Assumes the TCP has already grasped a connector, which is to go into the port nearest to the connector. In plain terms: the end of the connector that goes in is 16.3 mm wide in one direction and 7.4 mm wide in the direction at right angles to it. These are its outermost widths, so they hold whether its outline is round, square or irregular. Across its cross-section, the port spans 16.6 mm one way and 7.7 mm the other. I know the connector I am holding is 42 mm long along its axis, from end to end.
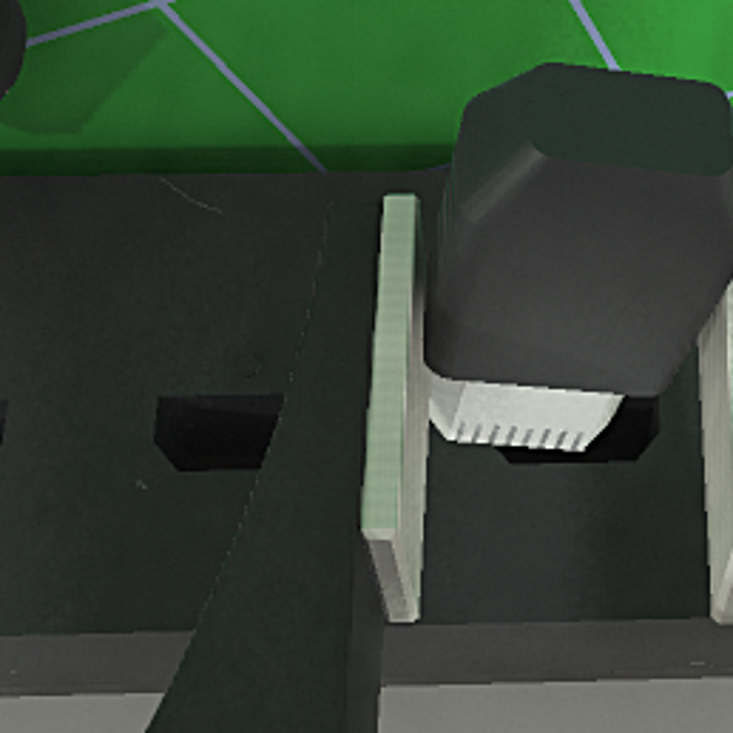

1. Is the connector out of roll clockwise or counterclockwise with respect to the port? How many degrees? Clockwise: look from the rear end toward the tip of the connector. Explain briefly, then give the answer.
Across its tip, its midline runs from [419, 399] to [608, 415]
Matched to the port, that would run from [419, 402] to [608, 412]
So it's rolled about 2° clockwise
Answer: clockwise, 2 degrees

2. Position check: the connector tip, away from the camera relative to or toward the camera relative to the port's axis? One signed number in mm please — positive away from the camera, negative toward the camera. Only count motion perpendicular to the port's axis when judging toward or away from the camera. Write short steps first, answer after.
Tip at [515, 407], port at [571, 425]
Gap along the axis ≈ 12.3 mm
Pushed straight in, it lands at [515, 462]
Its miss has a component of 39.5 px toward the camera
Scale that way ≈ 9.89 px/mm
Offset = 39.5 / 9.89 = 4.0 mm
Answer: -4.0

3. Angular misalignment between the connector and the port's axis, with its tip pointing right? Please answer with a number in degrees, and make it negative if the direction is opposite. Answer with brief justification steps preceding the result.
Tip at [515, 407]
30 mm back along its center line: [590, 221]
If it were straight, that would be at [513, 220]
The difference has a component of 76.6 px right
At about 14.76 px/mm, that's 76.6 / 14.76 = 5.2 mm
Its rear end leans asin(5.2 / 30) = 10° that way, so its tip points left
Answer: -10

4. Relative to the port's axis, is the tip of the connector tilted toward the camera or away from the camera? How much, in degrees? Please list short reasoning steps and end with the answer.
If it were straight, the connector would be seen about 25° from end-on
It's seen about 27° from end-on
Its rear end leans 27 - 25 = 2° away from the camera, so its tip points toward the camera
Answer: toward, 2 degrees
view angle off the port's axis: 24 degrees
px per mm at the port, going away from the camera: 9.8
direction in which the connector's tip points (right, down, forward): [-0.20, 0.47, 0.86]
